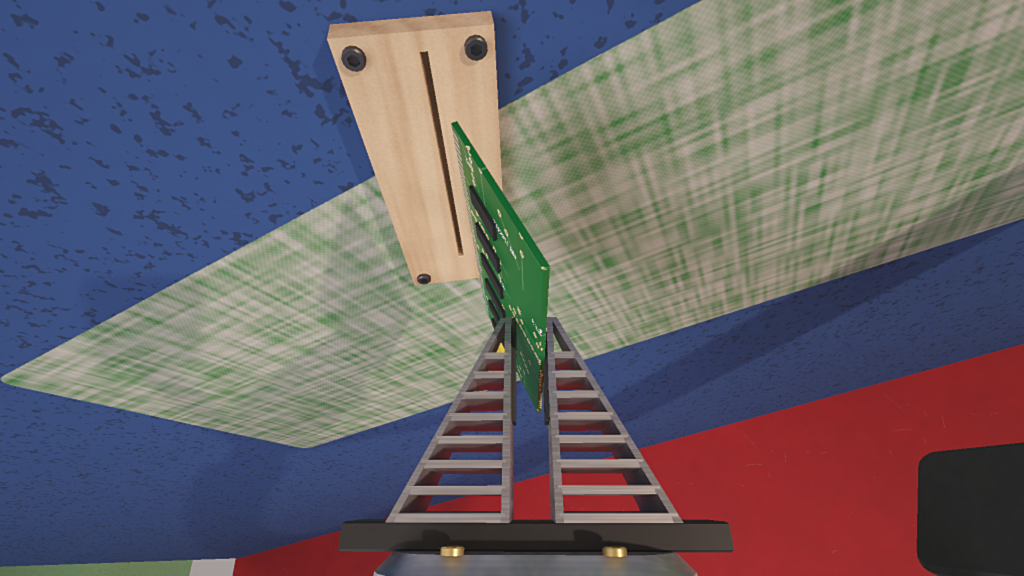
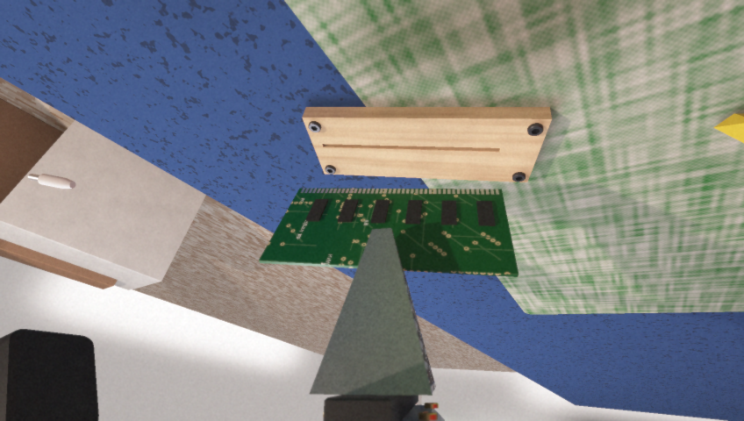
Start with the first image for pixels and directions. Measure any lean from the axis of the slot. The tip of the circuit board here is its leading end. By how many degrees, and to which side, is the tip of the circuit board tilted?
18° to the left
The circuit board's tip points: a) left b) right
a
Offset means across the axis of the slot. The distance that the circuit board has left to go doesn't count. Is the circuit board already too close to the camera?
Yes
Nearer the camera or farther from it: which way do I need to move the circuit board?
Farther from it.
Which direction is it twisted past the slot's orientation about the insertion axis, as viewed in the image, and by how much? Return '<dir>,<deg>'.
counterclockwise,2
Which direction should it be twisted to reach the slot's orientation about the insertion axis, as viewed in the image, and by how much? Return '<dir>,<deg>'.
clockwise,2
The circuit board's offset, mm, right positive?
8 mm
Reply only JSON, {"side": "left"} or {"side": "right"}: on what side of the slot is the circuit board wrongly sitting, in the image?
{"side": "right"}
